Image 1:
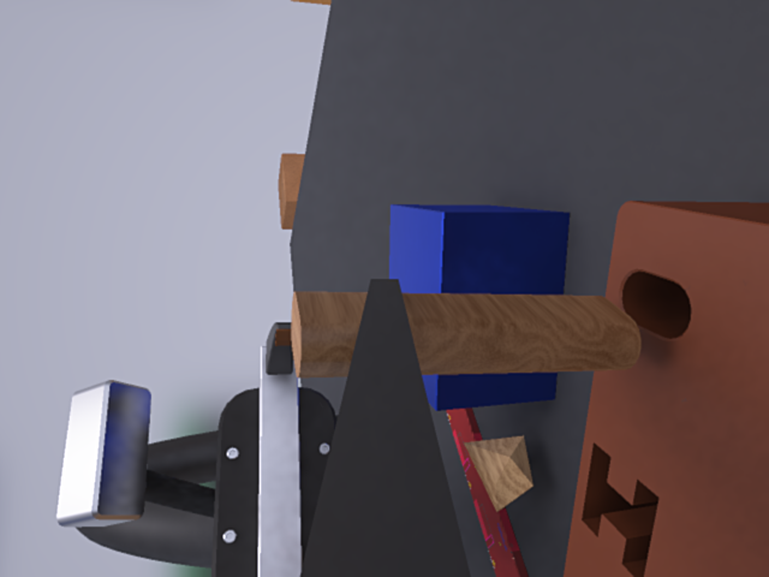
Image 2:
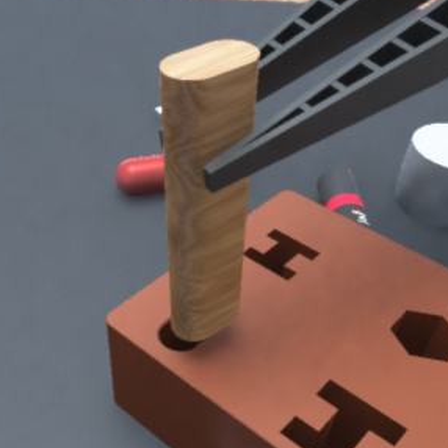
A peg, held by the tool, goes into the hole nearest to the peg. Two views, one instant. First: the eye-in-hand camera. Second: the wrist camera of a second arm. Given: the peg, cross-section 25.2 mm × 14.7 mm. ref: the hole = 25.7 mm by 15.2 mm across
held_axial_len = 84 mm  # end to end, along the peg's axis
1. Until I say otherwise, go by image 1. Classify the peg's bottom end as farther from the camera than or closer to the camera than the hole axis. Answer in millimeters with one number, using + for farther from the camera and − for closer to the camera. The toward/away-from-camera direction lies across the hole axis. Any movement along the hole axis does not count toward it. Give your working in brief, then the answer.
Image 1: tip at (610, 331), hole at (651, 303)
Image 2: tip at (205, 318), hole at (189, 326)
Let g be the gap along the axis, d the offset away from image 1's camera, and s the offset downward in image 1
s ≈ 6.8 mm
In image 1 it looks 10.7 mm out along the axis: 0.75 g + 0.66 d - 0.02 s = 10.7
In image 2 it looks 3.0 mm out along the axis: 0.68 g - 0.69 d - 0.24 s = 3.0
Solving: g = 10.9 mm, d = 4.0 mm
Answer: 4.0
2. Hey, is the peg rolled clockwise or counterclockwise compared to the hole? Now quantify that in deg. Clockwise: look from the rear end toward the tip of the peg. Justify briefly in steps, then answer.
Across its tip, its midline runs from (602, 354) to (618, 307)
Matched to the hole, that would run from (605, 357) to (615, 305)
So it's rolled about 10° clockwise
Answer: 10 deg clockwise
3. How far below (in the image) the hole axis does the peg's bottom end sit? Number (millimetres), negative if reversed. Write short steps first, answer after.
Tip at (610, 331), hole at (651, 303)
Gap along the axis ≈ 10.8 mm
Pushed straight in, it lands at (643, 329)
Its miss has a component of 25.0 px down in the image
Scale that way ≈ 3.69 px/mm
Offset = 25.0 / 3.69 = 6.8 mm
Answer: 6.8
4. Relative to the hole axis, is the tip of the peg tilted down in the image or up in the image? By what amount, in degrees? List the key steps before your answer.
Tip at (610, 331)
50 mm back along its center line: (435, 332)
If it were straight, that would be at (436, 342)
The difference has a component of 10.1 px up in the image
At about 4.07 px/mm, that's 10.1 / 4.07 = 2.5 mm
Its rear end leans asin(2.5 / 50) = 3° that way, so its tip points down in the image
Answer: 3 deg down
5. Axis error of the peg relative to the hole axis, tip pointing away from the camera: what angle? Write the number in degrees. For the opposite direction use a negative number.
-1
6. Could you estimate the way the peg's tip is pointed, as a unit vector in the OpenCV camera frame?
[0.97, 0.02, 0.25]
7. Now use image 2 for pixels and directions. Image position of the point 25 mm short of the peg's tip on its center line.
(206, 260)
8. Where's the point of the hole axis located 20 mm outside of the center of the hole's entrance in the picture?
(192, 284)
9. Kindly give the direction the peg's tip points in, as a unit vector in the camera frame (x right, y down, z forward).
[0.02, 0.66, 0.75]
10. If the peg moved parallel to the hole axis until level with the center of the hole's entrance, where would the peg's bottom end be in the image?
(203, 339)
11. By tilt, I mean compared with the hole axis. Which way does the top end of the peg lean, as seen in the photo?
Left
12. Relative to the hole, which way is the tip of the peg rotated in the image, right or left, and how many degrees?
Right, 3 degrees
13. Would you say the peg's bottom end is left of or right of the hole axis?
Right
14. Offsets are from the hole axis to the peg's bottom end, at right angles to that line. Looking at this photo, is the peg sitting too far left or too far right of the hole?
It's sitting too far right.
